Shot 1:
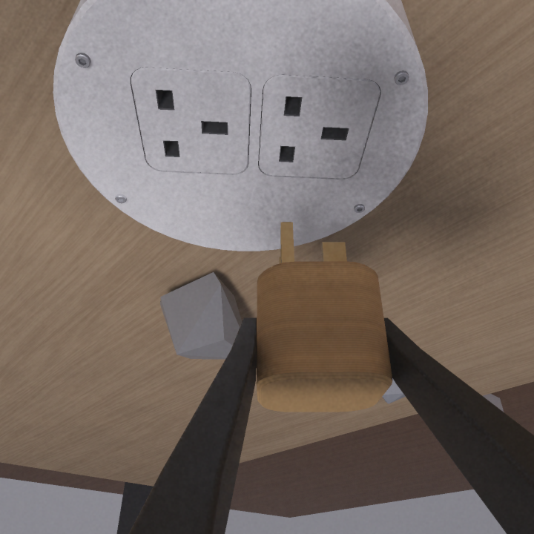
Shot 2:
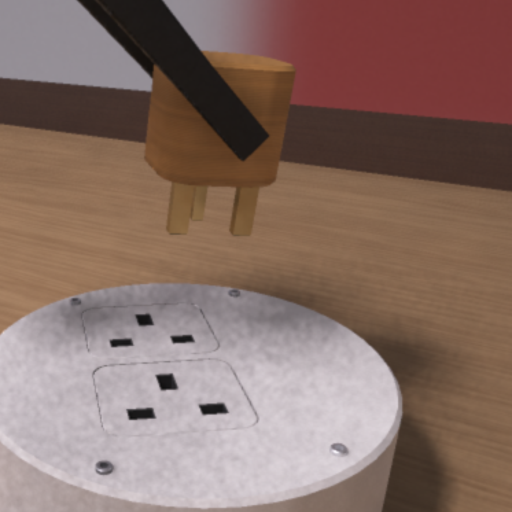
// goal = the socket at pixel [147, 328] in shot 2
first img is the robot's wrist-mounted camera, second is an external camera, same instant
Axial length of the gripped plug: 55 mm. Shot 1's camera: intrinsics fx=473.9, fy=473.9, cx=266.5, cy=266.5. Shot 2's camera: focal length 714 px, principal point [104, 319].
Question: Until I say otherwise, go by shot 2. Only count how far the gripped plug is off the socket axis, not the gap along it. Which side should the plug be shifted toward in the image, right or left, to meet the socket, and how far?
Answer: Left, 17.1 mm
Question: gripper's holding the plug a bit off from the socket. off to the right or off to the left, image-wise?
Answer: to the right
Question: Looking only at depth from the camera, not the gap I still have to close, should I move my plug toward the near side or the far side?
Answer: Toward the near side.
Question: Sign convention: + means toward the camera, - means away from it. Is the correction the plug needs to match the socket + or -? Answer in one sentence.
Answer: The correction is +.
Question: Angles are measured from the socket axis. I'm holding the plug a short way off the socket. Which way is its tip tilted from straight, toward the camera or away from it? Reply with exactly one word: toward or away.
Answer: toward
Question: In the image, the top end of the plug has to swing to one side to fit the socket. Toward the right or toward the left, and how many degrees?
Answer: Toward the left, 5°
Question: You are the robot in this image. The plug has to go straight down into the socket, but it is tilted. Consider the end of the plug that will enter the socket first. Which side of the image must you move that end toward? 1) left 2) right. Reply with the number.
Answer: 2
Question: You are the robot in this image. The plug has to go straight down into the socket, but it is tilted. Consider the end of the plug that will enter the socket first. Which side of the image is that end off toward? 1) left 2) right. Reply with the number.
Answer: 1
